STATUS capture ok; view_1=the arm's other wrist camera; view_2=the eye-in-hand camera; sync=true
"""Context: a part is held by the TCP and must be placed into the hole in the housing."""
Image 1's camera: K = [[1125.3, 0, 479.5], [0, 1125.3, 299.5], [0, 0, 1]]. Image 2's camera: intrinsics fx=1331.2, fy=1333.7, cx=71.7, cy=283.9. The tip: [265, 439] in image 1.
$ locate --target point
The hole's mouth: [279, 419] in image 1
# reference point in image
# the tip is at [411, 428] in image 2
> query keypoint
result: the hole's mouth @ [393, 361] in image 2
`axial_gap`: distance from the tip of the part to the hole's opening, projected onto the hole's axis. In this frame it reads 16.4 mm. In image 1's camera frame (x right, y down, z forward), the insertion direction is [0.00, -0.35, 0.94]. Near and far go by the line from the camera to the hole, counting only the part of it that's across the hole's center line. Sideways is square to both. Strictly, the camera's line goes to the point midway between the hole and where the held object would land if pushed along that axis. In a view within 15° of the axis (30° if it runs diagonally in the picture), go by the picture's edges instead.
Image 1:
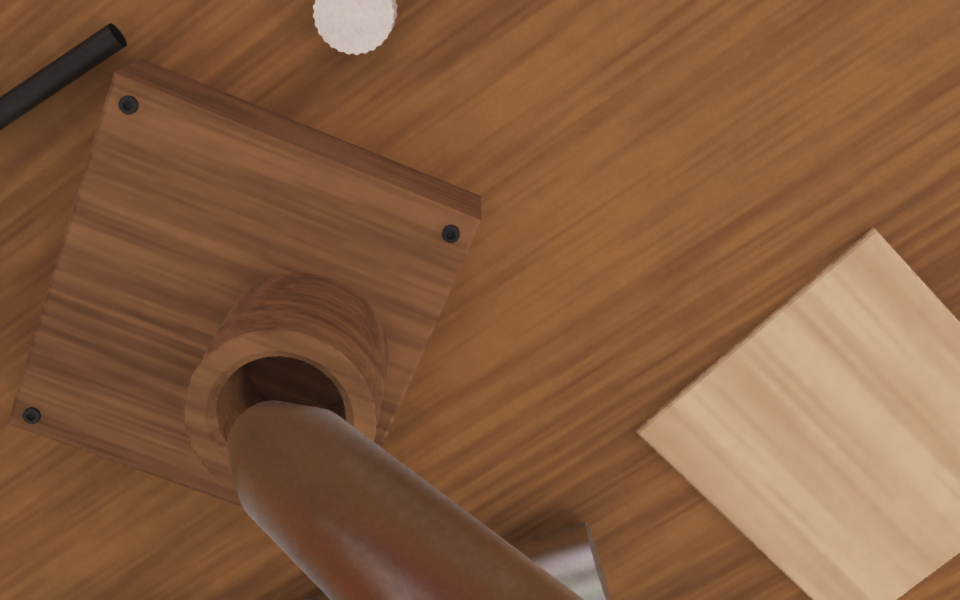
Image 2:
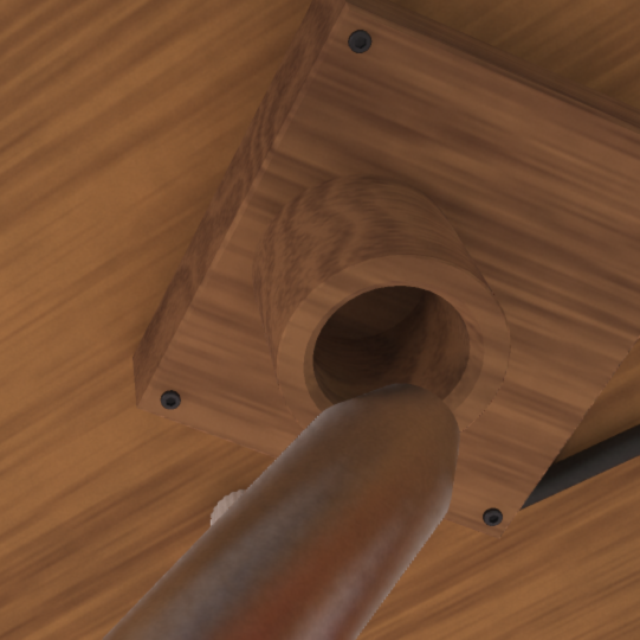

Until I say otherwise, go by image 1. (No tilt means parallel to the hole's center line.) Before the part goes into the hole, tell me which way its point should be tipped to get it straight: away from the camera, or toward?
Toward
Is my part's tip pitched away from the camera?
Yes.
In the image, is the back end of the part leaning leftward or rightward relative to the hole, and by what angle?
Rightward, 32°
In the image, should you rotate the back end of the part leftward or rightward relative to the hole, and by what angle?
Leftward, 32°
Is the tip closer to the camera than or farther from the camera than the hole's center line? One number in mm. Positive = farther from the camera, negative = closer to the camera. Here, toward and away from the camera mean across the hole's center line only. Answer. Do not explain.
-3.4
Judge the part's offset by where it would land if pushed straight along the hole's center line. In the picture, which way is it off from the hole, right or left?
left
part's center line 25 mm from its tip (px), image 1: [322, 489]
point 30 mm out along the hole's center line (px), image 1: [253, 489]
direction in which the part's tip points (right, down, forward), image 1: [-0.57, -0.27, 0.77]
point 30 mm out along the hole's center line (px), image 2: [434, 455]
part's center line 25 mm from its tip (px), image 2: [350, 501]
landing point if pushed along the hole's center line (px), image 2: [391, 378]
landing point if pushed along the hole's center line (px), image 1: [279, 404]
